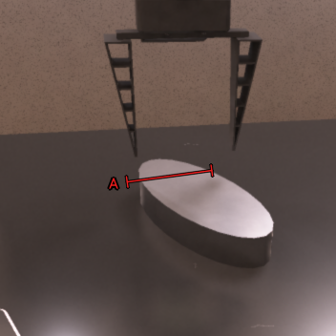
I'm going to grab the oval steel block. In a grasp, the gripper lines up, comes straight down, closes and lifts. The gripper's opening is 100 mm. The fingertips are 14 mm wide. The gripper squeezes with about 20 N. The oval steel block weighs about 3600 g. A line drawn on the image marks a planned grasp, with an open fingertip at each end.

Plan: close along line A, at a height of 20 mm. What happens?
It slips out of the fingers as they lift.
